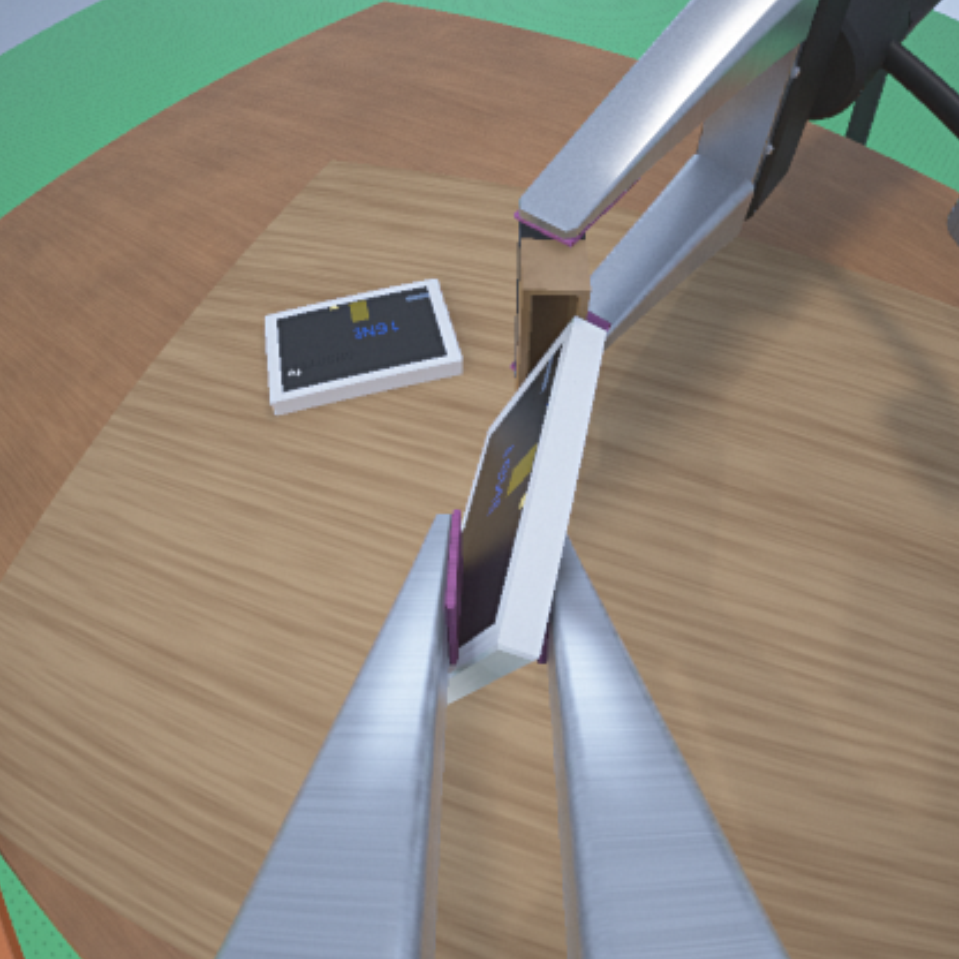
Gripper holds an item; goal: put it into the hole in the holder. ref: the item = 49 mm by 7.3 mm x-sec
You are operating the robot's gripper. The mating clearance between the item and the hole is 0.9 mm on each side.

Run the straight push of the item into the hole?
Not yet. Swing the item's tail end 13° right and 7° away from the camera, pivoting on its leading end. Turn it 21° counterclockwise, as seen from its tail end. Shift the item 1.7 mm right and 2.5 mm toward the camera. Then push it straight in.

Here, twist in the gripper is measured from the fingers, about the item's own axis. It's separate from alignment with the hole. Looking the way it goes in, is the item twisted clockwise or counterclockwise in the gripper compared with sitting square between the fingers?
It's twisted clockwise in the gripper.
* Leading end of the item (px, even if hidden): (542, 382)
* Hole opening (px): (548, 368)
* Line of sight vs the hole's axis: 56°
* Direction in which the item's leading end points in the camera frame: [0.22, -0.87, 0.44]
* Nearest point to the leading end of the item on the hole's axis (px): (549, 376)
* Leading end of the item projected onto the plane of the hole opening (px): (541, 374)
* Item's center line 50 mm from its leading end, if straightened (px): (549, 593)
